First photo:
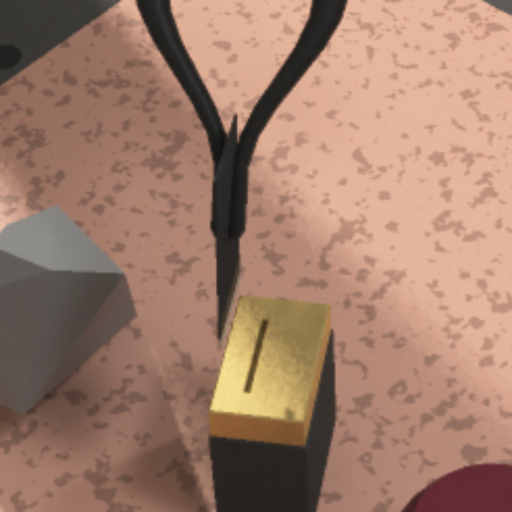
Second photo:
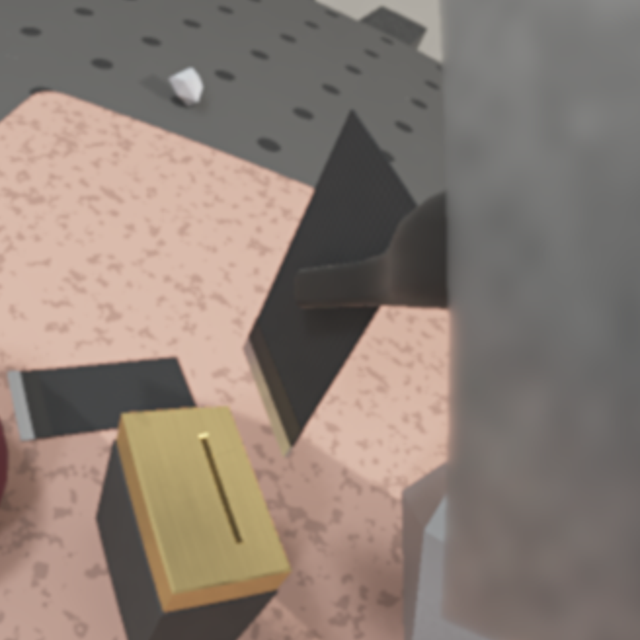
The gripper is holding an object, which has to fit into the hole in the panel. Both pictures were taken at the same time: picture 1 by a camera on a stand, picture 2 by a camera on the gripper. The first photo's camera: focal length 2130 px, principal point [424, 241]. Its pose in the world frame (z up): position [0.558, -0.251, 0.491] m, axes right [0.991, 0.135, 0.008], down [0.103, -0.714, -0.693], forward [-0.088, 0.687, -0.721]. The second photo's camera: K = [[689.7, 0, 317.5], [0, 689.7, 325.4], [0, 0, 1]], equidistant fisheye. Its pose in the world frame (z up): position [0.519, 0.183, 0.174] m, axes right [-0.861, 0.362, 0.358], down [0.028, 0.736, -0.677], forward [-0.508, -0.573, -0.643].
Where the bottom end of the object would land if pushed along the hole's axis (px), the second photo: [233, 460]
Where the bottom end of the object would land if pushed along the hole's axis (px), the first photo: [234, 369]
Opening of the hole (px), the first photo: [256, 354]
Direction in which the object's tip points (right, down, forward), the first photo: [-0.05, 0.72, 0.69]

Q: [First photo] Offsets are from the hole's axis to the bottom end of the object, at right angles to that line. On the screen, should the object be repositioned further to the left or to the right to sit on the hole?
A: It should be repositioned further to the right.
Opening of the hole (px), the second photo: [220, 487]

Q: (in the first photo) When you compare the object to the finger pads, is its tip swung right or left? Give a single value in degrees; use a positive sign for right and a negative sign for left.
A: -5
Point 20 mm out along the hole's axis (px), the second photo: [247, 434]
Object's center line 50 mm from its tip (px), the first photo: [226, 172]
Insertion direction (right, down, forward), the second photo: [-0.36, 0.68, 0.64]
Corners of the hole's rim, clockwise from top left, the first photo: [262, 318], [268, 318], [249, 392], [243, 391]
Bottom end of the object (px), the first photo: [229, 315]

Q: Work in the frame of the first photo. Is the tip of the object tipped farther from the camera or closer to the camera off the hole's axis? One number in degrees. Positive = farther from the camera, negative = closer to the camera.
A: -2

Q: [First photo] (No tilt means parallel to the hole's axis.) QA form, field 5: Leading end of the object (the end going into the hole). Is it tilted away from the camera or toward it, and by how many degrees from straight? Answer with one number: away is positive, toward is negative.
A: -2°
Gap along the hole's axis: 22.0 mm

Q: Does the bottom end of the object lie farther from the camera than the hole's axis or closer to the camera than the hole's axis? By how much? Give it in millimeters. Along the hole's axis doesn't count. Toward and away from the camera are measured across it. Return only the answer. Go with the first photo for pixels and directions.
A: Closer, 4.7 mm

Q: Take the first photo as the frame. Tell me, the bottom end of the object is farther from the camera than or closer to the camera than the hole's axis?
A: Closer
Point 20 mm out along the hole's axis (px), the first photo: [252, 305]

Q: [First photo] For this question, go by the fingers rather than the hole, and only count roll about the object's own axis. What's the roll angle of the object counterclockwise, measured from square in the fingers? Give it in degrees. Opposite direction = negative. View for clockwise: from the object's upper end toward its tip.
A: 0
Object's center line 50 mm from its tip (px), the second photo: [364, 207]
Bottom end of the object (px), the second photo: [263, 400]

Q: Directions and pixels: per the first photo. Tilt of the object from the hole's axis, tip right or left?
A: Left

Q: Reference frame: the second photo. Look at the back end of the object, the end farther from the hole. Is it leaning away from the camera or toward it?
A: Toward it

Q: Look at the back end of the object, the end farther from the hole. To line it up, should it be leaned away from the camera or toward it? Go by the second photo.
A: Away
